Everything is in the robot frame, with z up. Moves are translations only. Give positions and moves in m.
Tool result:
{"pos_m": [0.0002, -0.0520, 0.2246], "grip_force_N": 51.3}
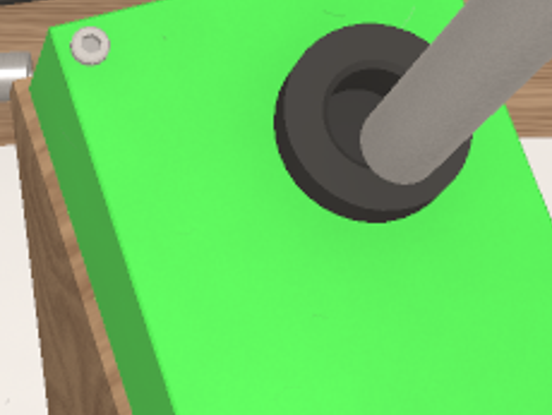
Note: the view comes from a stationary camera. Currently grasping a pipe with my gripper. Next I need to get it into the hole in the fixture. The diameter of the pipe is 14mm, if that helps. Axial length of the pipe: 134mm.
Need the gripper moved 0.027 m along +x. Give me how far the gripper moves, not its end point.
[0.0270, 0.0000, 0.0000]
